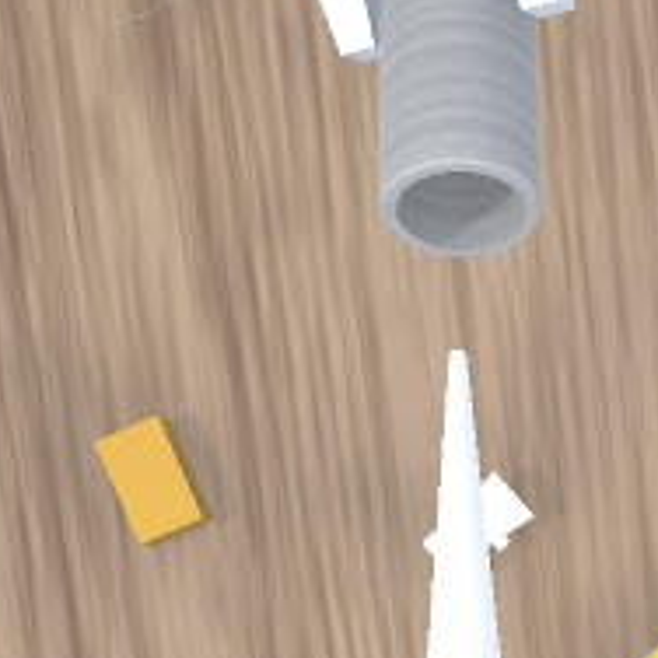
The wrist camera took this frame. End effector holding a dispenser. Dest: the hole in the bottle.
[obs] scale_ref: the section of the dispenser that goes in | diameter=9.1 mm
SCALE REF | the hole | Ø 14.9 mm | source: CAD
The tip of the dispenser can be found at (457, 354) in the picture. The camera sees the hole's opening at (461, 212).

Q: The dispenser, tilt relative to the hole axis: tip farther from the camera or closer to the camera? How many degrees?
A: 0 degrees

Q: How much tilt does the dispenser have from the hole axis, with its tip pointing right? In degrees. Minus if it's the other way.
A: 0

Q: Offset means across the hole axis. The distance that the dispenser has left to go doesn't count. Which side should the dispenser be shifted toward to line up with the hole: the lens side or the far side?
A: the far side
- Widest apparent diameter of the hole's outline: 131 px
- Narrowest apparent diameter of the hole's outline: 78 px
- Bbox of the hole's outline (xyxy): [395, 171, 526, 249]
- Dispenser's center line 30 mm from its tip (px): (462, 606)
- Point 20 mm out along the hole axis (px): (463, 367)

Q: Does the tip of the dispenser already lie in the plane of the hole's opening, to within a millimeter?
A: No
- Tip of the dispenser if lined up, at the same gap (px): (463, 361)
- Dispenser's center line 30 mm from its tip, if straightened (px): (461, 605)
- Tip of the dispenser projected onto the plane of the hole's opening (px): (456, 204)
